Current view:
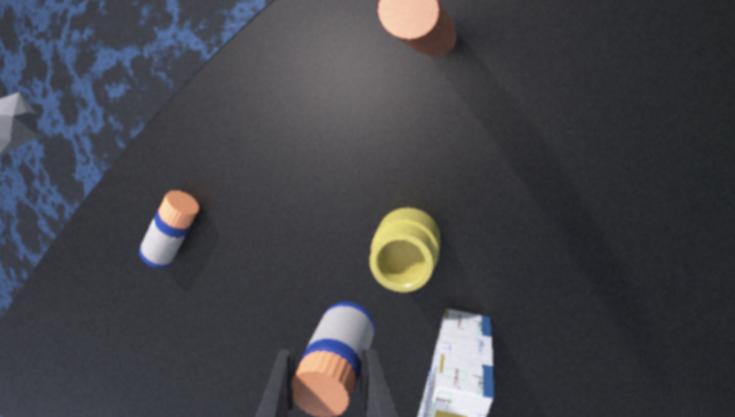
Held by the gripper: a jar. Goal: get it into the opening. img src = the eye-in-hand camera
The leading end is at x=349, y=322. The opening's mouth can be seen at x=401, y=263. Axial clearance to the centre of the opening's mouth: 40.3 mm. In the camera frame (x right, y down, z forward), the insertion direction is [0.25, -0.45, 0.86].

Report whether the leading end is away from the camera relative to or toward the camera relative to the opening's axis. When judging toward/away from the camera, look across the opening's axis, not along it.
Away
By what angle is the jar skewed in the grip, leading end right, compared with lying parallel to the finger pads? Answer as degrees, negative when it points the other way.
15
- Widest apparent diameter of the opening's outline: 49 px
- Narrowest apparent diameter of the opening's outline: 44 px
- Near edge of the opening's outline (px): x=409, y=242
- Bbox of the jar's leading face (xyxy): [329, 303, 371, 340]
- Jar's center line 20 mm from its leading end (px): x=338, y=348
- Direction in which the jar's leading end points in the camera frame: [0.25, -0.45, 0.86]
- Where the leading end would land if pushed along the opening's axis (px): x=367, y=281
